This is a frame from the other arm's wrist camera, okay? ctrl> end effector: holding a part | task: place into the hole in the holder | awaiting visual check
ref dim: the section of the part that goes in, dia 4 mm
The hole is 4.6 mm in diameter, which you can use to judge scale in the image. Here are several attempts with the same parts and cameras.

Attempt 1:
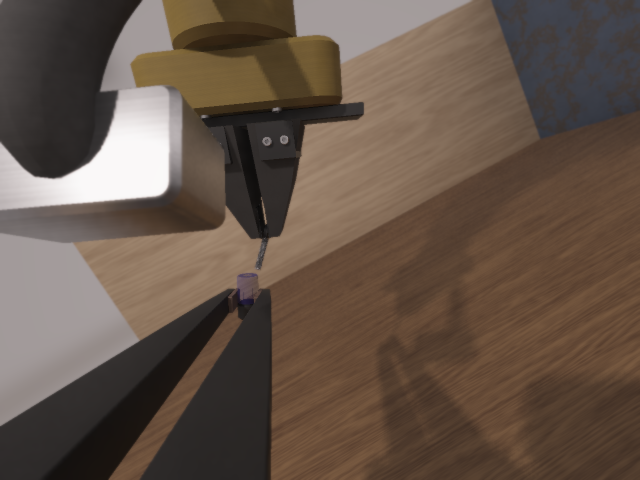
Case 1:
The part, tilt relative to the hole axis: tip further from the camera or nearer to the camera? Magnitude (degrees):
19° nearer

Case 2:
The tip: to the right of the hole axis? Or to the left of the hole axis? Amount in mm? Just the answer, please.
5 mm right
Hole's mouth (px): [247, 275]
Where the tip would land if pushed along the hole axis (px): [257, 271]

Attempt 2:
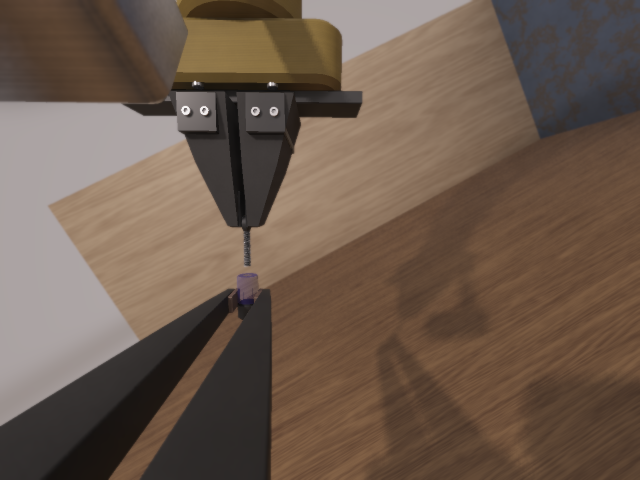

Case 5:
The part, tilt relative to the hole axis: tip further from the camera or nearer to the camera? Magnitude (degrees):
0°

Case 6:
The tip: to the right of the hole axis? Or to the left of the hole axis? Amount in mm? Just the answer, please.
0 mm
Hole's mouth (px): [247, 275]
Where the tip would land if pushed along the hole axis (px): [247, 275]

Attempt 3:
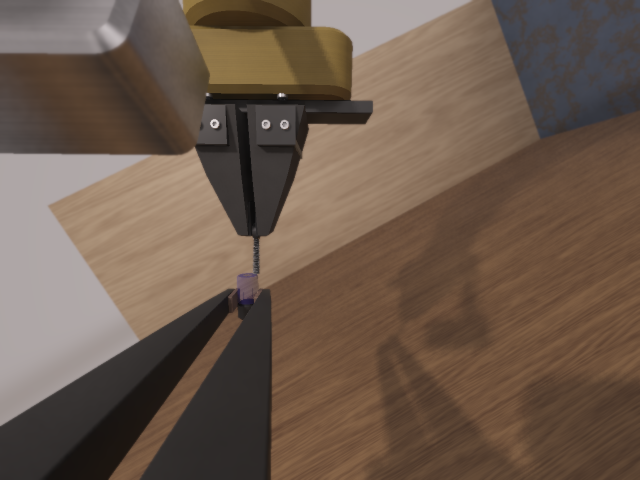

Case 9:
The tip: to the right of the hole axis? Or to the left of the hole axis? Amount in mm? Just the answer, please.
5 mm right
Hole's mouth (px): [247, 275]
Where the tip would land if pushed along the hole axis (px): [256, 275]

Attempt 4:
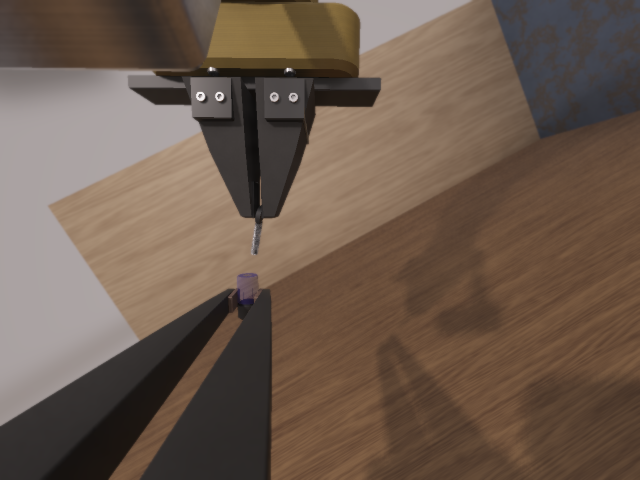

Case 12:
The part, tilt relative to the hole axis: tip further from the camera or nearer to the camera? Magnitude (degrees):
19° further

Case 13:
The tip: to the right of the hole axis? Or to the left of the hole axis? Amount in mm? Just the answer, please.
4 mm right
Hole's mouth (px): [247, 275]
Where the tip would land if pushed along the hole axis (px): [254, 273]

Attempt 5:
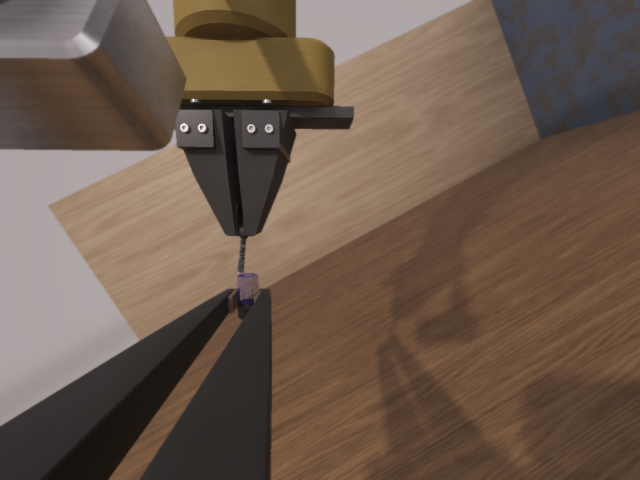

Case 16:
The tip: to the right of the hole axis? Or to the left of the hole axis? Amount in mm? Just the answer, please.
4 mm left
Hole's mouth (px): [247, 275]
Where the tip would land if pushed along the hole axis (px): [240, 273]

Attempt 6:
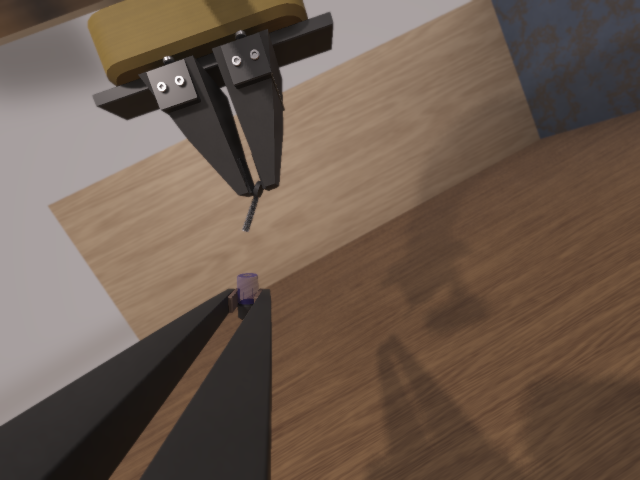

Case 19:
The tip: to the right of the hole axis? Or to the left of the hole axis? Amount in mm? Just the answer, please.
1 mm left
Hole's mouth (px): [247, 275]
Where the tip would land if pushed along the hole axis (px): [246, 275]

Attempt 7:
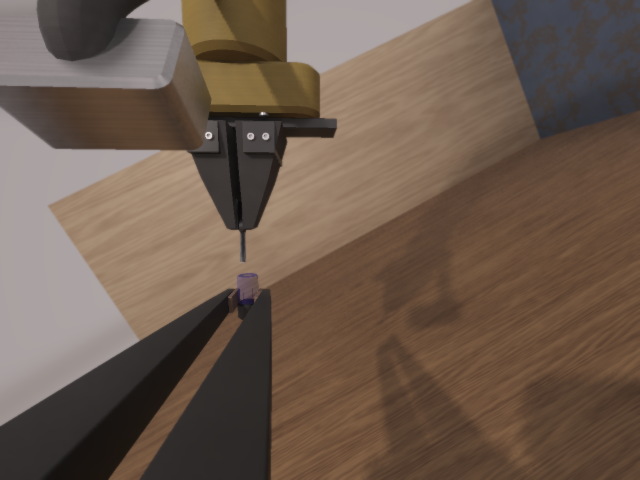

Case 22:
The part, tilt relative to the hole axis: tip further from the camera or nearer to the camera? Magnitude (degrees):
1° further

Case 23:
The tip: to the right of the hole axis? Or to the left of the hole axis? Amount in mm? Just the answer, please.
3 mm left
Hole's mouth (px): [247, 275]
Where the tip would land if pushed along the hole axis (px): [243, 265]

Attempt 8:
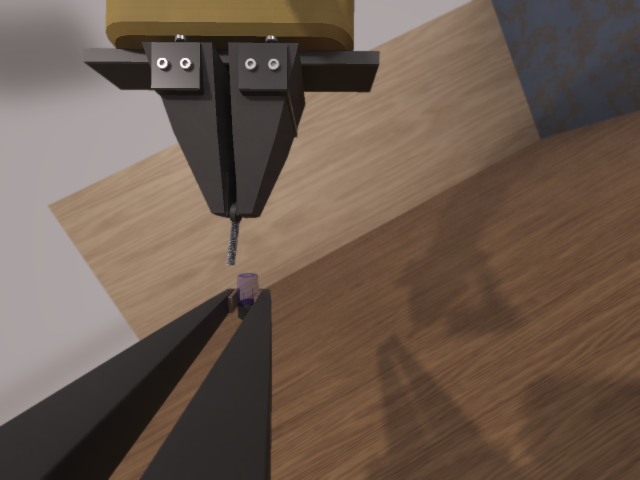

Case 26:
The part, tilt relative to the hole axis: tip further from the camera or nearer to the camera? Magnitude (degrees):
4° further

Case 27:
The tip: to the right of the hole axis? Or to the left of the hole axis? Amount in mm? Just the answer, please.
8 mm left
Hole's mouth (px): [247, 275]
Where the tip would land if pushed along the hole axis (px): [231, 289]
